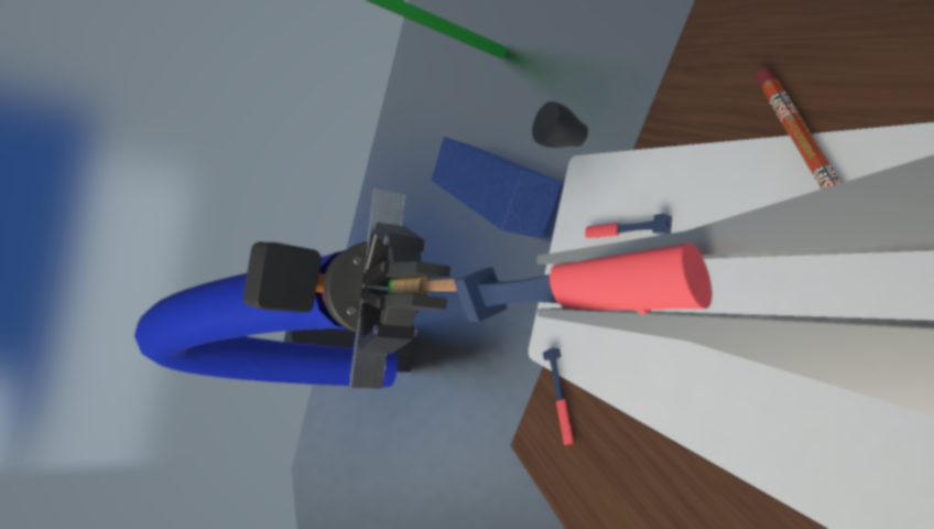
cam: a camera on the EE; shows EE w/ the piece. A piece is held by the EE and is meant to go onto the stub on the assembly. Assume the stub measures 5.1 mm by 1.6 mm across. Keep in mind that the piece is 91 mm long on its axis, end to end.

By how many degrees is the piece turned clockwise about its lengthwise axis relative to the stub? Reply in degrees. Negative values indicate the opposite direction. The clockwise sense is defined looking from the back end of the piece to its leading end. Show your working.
Across its leading end, its midline runs from [467, 274] to [482, 315]
Matched to the stub, that would run from [476, 273] to [473, 316]
So it's rolled about 28° counterclockwise
Answer: -28
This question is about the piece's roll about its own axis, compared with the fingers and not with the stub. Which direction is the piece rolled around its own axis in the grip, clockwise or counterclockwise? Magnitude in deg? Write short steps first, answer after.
Across its leading end, its midline runs from [467, 274] to [482, 315]
Square in the fingers, that would run from [474, 272] to [475, 316]
So it's rolled about 21° counterclockwise
Answer: 21° counterclockwise
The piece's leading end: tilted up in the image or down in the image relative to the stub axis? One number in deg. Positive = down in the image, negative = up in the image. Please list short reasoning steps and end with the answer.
Leading end at [474, 294]
50 mm back along its center line: [559, 287]
If it were straight, that would be at [557, 295]
The difference has a component of 7.8 px up in the image
At about 3.93 px/mm, that's 7.8 / 3.93 = 2.0 mm
Its back end leans asin(2.0 / 50) = 2° that way, so its leading end points down in the image
Answer: 2
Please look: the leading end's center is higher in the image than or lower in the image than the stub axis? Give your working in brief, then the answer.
Leading end at [474, 294], stub at [457, 284]
Gap along the axis ≈ 23.8 mm
Pushed straight on, it lands at [449, 294]
Its miss has a component of 10.0 px down in the image
Scale that way ≈ 2.48 px/mm
Offset = 10.0 / 2.48 = 4.0 mm
Answer: lower
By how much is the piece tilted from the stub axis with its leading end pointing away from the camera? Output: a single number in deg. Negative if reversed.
-1
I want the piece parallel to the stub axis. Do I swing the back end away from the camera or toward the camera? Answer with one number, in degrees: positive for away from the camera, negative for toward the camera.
-1
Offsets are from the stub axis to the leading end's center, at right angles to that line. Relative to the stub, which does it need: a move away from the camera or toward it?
away
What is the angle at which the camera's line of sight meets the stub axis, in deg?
23
